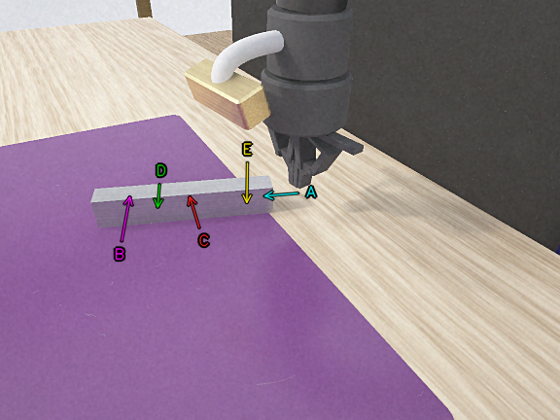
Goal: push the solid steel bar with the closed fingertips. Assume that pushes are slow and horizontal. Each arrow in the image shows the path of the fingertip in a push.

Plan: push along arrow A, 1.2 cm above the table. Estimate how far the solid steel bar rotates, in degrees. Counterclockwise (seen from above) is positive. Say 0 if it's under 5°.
0
